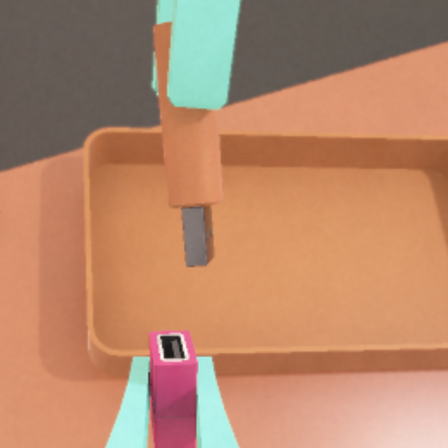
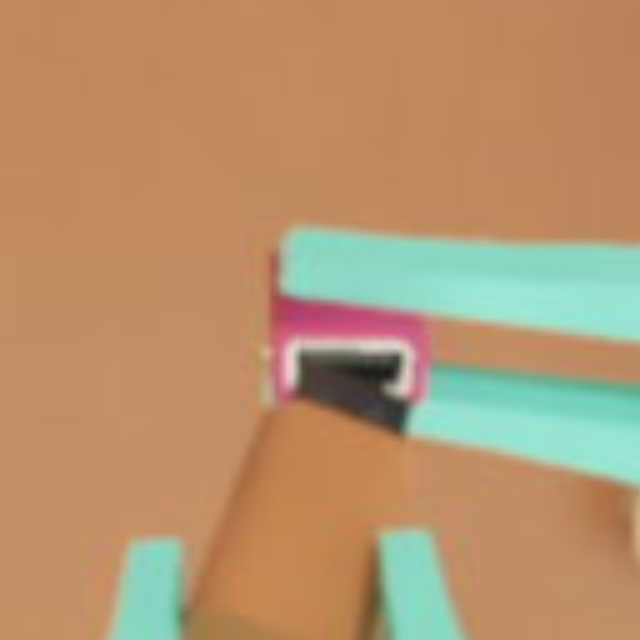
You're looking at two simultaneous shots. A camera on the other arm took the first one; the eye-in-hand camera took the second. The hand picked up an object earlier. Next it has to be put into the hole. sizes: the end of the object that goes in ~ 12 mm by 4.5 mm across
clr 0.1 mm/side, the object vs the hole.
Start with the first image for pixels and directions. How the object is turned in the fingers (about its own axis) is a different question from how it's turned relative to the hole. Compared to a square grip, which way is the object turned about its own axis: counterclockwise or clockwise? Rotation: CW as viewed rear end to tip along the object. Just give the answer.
Clockwise
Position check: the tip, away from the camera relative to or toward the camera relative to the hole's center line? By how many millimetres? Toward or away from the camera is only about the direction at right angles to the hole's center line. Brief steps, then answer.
The first image: tip at [200, 262], hole at [172, 346]
The second image: tip at [352, 395], hole at [349, 367]
Let g be the gap along the axis, d the offset away from the first image's camera, and s the offset to the right in the first image
s ≈ 6.0 mm
In the first image it looks 18.2 mm out along the axis: 0.89 g + 0.45 d - 0.01 s = 18.2
In the second image it looks 0.0 mm across the axis (right is positive): -0.96 d + 0.27 s = 0.0
Solving: g = 19.7 mm, d = 1.7 mm
Answer: 1.7 mm away
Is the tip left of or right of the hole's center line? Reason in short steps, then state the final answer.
Tip at [200, 262], hole at [172, 346]
Gap along the axis ≈ 19.6 mm
Pushed straight in, it lands at [198, 344]
Its miss has a component of 26.4 px right
Scale that way ≈ 4.37 px/mm
Offset = 26.4 / 4.37 = 6.0 mm
Answer: Right
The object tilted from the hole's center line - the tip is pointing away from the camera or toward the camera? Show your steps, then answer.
If it were straight, the object would be seen about 71° from end-on
It's seen about 82° from end-on
Its rear end leans 82 - 71 = 11° away from the camera, so its tip points toward the camera
Answer: Toward
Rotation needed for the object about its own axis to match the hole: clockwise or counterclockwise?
Counterclockwise
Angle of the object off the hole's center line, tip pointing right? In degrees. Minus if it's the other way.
6
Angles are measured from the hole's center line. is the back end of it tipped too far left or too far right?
left
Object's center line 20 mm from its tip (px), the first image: [193, 165]
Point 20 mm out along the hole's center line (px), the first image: [172, 262]
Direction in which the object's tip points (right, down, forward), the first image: [0.09, 0.95, 0.29]
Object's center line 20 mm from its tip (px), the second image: [317, 503]
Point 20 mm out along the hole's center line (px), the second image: [358, 452]
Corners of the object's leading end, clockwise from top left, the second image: [303, 355], [415, 398], [400, 434], [289, 391]
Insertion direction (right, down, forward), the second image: [-0.03, -0.49, 0.87]
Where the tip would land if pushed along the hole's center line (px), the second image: [343, 316]
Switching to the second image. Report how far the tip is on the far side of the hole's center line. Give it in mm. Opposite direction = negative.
-6.3
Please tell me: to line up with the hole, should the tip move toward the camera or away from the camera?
Away
